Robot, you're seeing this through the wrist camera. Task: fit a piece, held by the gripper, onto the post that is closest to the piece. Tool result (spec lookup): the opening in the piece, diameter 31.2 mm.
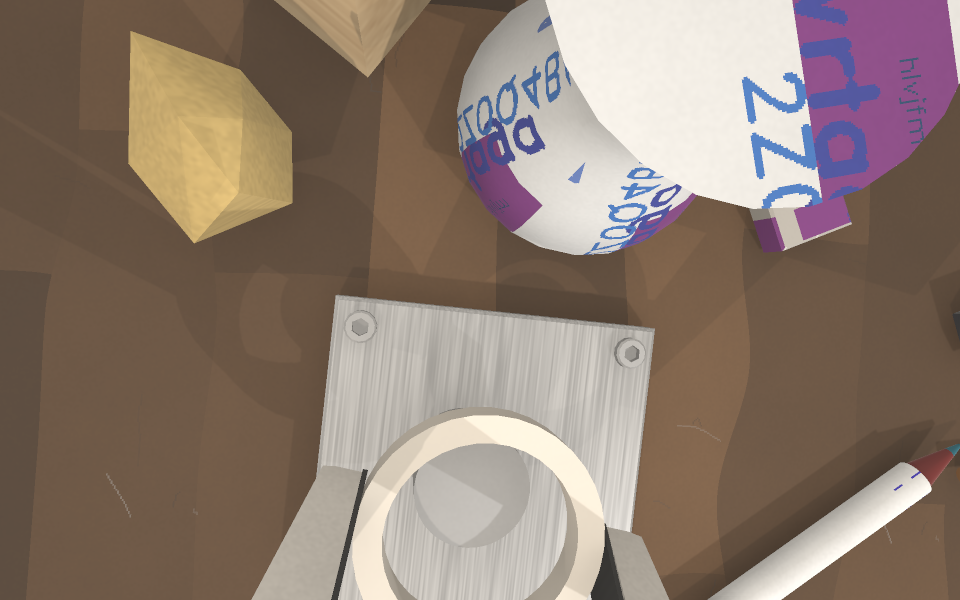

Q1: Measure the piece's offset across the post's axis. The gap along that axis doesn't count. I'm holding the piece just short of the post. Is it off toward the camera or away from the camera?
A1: It's off away from the camera.
